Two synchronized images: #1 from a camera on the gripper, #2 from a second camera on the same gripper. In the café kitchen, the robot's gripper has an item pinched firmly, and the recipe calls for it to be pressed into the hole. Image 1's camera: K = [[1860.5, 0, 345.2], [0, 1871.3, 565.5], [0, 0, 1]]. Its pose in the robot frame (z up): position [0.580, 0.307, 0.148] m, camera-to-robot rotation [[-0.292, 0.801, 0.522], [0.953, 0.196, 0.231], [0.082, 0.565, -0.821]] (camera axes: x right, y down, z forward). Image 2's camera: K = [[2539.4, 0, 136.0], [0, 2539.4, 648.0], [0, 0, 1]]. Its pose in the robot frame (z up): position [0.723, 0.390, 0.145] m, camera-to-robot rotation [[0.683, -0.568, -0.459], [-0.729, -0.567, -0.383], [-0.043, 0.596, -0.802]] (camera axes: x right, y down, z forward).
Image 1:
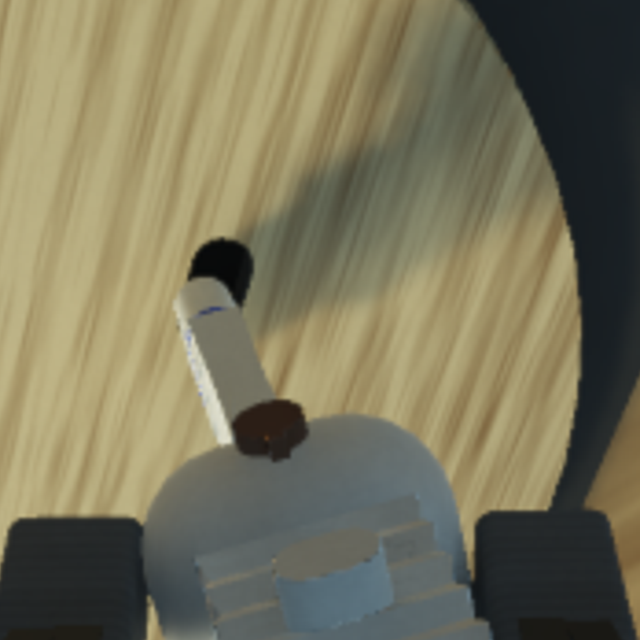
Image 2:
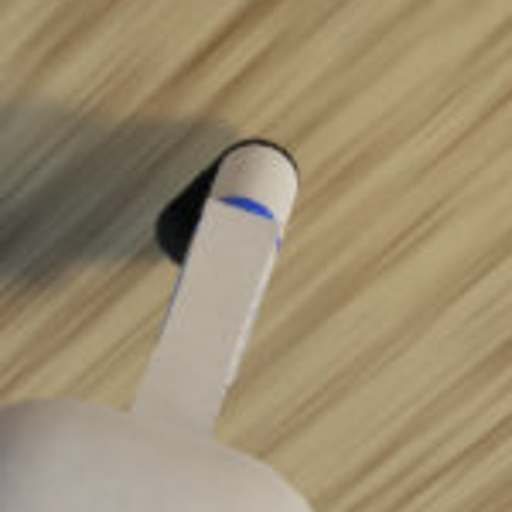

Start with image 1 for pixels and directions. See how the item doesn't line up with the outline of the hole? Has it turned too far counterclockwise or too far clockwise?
counterclockwise
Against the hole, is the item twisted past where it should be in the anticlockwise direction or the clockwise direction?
anticlockwise
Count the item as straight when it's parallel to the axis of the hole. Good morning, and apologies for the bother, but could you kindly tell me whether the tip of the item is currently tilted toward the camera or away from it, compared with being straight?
Away
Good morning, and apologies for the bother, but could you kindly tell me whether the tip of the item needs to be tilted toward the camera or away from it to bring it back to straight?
Toward
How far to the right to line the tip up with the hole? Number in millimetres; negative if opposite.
0.7
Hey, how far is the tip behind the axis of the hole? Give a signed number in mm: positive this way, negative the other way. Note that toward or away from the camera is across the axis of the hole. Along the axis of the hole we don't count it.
1.9
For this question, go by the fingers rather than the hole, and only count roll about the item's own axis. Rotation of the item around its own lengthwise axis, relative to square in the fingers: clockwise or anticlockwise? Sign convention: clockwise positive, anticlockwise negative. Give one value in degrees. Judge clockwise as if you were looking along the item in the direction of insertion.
-12
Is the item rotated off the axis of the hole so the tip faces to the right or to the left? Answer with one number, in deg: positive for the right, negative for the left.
-8
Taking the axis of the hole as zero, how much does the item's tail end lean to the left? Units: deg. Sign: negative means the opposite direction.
-8
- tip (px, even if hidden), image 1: (209, 329)
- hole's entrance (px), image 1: (215, 293)
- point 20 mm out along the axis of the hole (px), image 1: (220, 390)
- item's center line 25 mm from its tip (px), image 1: (253, 437)
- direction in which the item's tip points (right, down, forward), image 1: [-0.22, -0.49, 0.84]
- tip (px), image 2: (246, 214)
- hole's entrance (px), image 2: (226, 206)
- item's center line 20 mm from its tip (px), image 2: (196, 355)
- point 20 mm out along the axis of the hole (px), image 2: (221, 343)
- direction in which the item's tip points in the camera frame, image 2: [0.20, -0.59, 0.78]
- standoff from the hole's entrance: 4.1 mm
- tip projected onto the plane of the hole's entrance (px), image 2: (247, 188)
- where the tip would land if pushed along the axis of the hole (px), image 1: (208, 310)
